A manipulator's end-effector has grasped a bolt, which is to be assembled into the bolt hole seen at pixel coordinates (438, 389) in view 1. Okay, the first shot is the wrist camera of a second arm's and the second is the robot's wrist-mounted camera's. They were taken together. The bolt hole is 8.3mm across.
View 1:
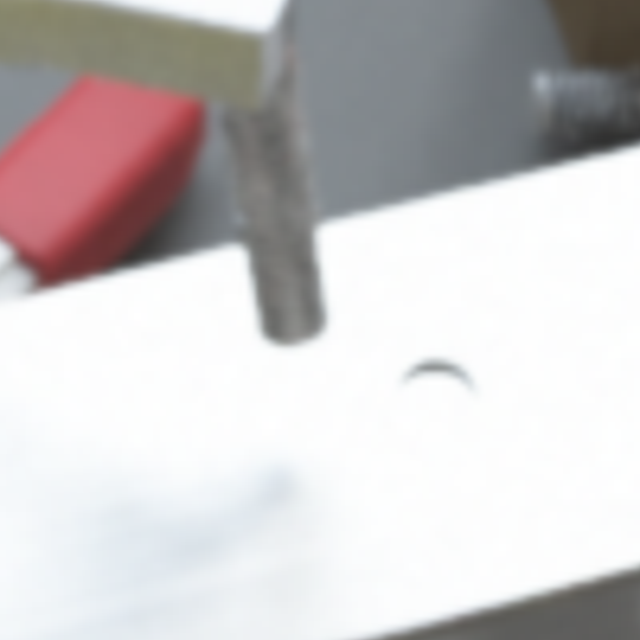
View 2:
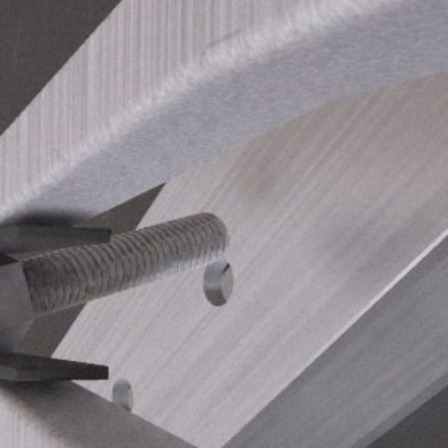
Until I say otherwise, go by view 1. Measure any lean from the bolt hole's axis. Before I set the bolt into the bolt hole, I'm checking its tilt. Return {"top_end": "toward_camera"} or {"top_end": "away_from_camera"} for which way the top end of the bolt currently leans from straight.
{"top_end": "away_from_camera"}
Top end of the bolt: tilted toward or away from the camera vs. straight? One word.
away
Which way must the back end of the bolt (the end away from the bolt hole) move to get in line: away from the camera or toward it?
Toward it
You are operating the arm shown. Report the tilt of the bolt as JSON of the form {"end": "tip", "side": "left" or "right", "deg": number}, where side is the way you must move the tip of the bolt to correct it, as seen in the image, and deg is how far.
{"end": "tip", "side": "left", "deg": 11}
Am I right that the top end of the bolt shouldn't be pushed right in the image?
No
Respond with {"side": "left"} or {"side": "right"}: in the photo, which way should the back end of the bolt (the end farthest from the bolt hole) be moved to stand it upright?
{"side": "right"}
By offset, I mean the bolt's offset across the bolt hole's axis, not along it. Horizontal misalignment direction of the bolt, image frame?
left
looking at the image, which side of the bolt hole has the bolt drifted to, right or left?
left
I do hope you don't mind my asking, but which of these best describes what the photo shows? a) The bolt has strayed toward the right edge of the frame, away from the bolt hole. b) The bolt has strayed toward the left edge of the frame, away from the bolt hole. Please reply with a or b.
b
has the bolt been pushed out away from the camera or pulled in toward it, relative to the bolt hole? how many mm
pulled in toward the camera, 2.9 mm
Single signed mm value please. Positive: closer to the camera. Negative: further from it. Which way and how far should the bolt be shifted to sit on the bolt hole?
-2.9
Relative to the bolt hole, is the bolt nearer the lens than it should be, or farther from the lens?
Nearer
